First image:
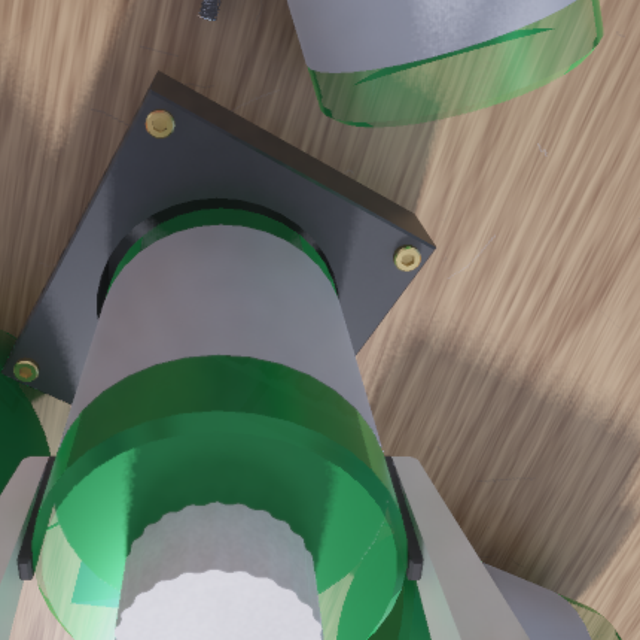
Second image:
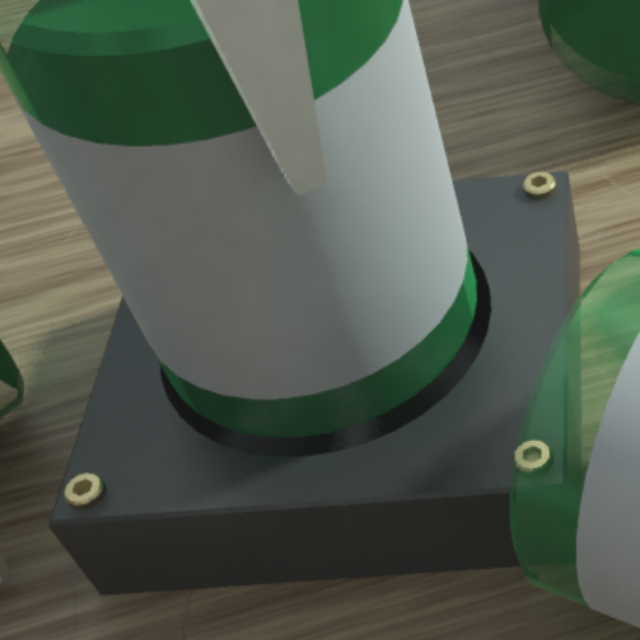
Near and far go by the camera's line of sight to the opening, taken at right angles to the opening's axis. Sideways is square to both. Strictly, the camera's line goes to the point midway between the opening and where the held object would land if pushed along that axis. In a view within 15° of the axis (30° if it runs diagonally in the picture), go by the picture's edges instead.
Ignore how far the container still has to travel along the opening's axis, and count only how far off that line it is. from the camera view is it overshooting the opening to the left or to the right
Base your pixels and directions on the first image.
to the right
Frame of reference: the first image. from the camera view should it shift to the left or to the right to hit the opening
to the left
